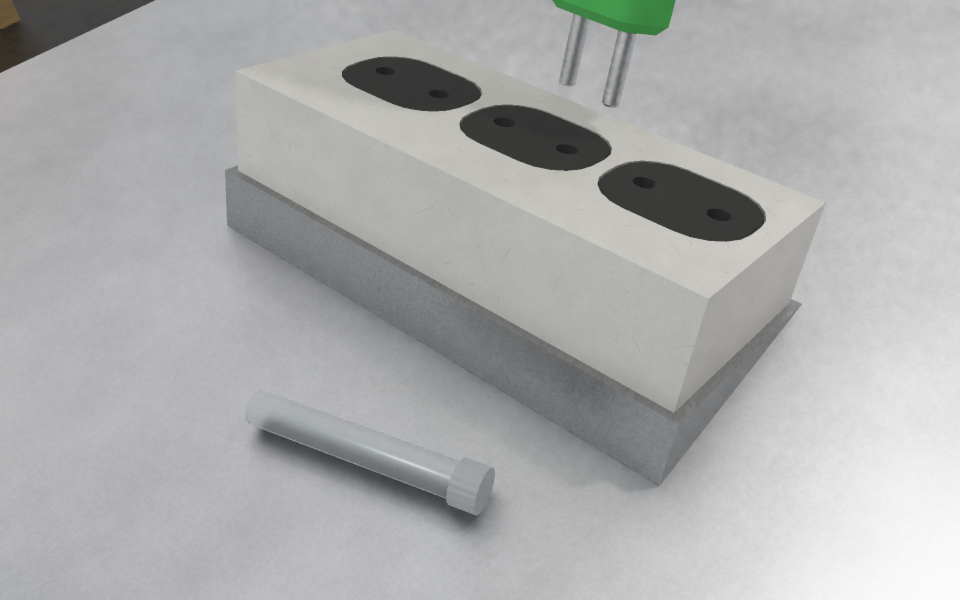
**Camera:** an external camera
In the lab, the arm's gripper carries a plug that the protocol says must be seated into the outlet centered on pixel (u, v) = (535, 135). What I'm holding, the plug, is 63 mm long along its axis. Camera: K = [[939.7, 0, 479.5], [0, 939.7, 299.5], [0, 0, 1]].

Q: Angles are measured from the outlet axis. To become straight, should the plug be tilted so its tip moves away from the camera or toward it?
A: It should be tilted so its tip moves away from the camera.

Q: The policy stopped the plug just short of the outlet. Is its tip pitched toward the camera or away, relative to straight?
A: Its tip is pitched toward the camera.

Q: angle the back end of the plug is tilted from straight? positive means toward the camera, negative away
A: -10°

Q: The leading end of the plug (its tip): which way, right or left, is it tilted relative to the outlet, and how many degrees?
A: Left, 2°

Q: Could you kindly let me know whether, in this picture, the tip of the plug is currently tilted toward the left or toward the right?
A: The tip is tilted toward the left.

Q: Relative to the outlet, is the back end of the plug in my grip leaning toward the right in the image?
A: Yes

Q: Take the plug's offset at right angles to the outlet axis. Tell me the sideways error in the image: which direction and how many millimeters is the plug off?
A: Right, 10.9 mm

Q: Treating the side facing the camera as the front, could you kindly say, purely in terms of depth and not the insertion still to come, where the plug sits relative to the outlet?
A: Behind it
